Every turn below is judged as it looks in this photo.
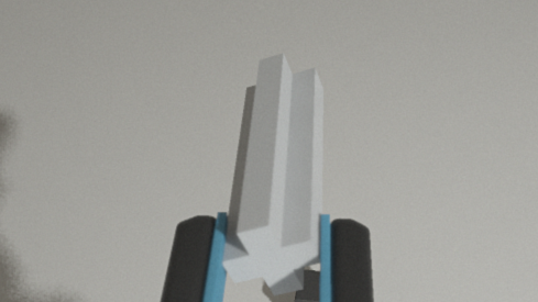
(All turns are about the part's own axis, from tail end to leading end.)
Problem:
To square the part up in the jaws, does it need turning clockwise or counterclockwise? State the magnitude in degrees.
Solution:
19.9° clockwise
